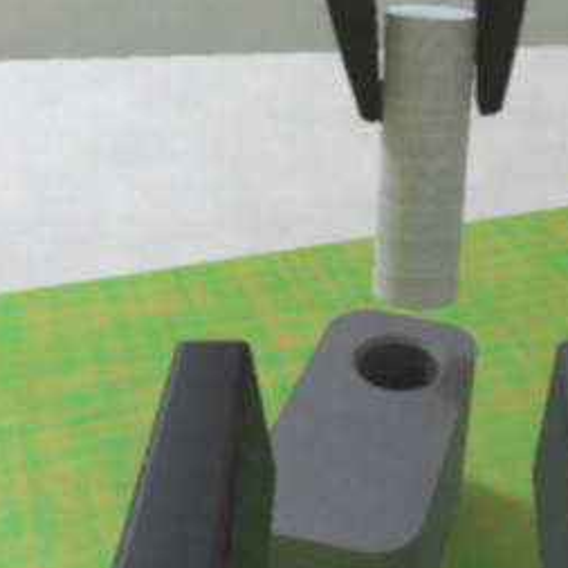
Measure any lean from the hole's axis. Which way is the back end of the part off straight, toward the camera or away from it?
Away from the camera, by 10°.
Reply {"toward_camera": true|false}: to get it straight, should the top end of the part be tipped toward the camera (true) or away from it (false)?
{"toward_camera": true}
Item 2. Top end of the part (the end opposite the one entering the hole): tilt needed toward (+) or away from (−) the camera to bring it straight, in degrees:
10°
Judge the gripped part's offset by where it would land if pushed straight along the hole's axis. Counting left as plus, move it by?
2.5 mm
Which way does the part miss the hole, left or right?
right
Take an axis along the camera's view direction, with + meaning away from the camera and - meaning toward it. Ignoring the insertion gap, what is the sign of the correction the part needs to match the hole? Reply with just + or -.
-
